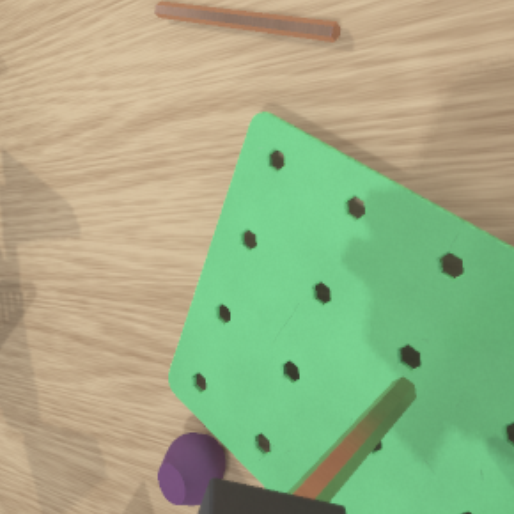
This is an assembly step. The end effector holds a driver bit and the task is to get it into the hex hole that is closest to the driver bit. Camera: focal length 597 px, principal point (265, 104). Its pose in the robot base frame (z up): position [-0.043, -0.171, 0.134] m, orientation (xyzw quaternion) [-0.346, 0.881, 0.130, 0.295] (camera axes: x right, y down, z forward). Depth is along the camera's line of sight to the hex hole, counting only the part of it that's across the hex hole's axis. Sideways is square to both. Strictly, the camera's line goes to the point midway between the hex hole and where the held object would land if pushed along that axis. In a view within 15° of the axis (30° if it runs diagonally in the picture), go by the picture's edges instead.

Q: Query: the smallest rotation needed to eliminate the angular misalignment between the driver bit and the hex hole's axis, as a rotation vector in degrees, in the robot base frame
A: [0, 3, 0]
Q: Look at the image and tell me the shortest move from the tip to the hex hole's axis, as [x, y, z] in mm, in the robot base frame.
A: [4.3, 5.0, 0.0]
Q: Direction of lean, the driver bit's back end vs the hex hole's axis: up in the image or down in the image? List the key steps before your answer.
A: Tip at (405, 388)
30 mm back along its center line: (344, 456)
If it were straight, that would be at (339, 450)
The difference has a component of 7.9 px down in the image
At about 5.88 px/mm, that's 7.9 / 5.88 = 1.3 mm
Its back end leans asin(1.3 / 30) = 2° that way, so its tip points up in the image
So: Down
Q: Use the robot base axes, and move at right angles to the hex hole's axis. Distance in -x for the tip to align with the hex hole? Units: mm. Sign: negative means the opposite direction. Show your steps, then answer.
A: Move down in the image ≈ -4.4 mm, along [-1.00, -0.03, 0.00]
Move away from the camera ≈ 4.9 mm, along [-0.03, 1.00, 0.00]
x: -4.4 × -1.0 + 4.9 × -0.03 = 4.3 mm
So: -4.3
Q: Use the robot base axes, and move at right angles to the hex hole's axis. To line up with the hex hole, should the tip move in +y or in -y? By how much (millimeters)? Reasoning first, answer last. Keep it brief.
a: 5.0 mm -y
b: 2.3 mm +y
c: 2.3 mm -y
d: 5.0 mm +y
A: Move down in the image ≈ -4.4 mm, along [-1.00, -0.03, 0.00]
Move away from the camera ≈ 4.9 mm, along [-0.03, 1.00, 0.00]
y: -4.4 × -0.03 + 4.9 × 1.0 = 5.0 mm
So: d
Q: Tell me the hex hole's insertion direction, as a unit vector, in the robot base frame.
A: [0.00, 0.00, -1.00]
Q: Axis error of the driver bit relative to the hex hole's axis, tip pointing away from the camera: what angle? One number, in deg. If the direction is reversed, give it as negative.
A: 0
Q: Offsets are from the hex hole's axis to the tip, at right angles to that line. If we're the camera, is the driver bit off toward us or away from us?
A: toward us
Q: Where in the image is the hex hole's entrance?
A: (409, 358)
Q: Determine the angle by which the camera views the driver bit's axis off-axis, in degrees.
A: 35
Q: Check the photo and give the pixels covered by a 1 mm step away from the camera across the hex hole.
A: 3.2
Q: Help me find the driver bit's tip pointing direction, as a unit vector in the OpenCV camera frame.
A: [0.58, -0.05, 0.81]
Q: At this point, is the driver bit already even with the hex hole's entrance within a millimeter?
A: No
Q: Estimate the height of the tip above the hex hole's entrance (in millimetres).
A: 16.7
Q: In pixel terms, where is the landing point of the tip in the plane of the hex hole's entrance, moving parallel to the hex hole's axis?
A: (433, 362)
